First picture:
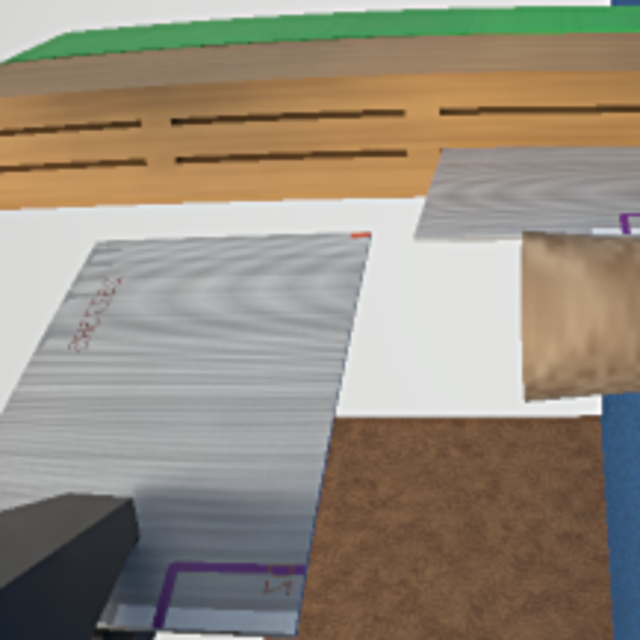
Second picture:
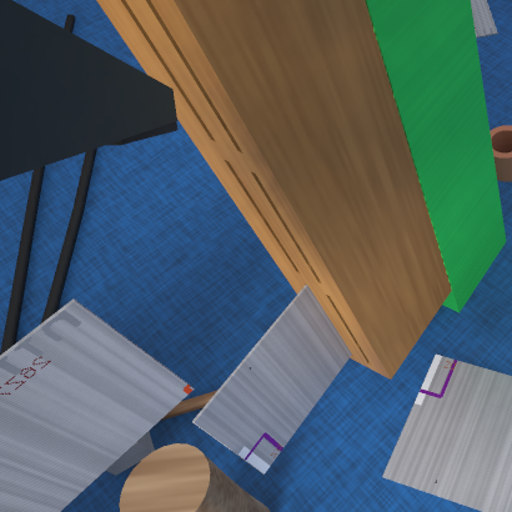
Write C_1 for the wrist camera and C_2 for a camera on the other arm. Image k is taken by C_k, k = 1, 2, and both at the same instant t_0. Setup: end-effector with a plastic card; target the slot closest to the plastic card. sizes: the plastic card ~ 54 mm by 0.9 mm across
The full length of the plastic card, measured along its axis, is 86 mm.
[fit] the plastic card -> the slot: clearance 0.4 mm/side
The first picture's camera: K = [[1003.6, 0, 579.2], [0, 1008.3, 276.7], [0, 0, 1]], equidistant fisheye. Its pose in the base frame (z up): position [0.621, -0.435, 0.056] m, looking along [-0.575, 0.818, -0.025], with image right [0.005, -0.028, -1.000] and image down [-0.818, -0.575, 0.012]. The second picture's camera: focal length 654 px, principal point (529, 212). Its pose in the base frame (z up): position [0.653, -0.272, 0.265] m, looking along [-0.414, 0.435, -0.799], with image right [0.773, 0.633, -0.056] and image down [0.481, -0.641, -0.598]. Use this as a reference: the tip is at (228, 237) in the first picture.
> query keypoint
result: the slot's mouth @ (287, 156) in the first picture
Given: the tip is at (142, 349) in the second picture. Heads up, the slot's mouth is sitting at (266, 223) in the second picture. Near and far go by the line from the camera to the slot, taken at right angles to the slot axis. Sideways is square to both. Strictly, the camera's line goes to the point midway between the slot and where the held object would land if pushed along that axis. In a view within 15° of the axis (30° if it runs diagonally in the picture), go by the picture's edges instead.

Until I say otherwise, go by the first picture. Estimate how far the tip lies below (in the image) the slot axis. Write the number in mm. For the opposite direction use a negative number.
1.5
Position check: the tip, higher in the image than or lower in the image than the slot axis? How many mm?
lower, 1.5 mm
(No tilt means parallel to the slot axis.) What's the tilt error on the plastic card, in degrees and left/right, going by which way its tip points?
2° left
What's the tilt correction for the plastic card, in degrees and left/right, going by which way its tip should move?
2° right
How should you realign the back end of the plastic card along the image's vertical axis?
Tilt it up
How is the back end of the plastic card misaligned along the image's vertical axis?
Tilted down
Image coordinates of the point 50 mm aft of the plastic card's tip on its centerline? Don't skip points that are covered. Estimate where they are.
(154, 425)
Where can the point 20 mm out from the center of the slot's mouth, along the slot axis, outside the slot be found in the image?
(264, 185)
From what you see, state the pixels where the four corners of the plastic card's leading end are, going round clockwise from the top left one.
(103, 240), (363, 231), (364, 235), (104, 244)
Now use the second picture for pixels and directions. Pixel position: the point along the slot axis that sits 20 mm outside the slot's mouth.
(217, 276)
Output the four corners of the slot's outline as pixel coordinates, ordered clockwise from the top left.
(225, 161), (229, 163), (299, 272), (296, 270)
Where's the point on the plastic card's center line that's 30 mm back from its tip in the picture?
(30, 444)
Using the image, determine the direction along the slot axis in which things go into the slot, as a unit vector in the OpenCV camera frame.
[0.47, -0.72, 0.51]
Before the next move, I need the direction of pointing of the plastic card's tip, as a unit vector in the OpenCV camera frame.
[0.63, -0.66, 0.42]
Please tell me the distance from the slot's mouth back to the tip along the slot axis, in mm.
45.1 mm
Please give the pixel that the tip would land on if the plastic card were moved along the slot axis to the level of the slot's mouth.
(262, 220)
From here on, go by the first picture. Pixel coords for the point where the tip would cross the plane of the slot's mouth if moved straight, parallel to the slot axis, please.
(287, 162)
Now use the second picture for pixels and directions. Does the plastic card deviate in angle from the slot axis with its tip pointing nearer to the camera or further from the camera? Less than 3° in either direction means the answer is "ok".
nearer
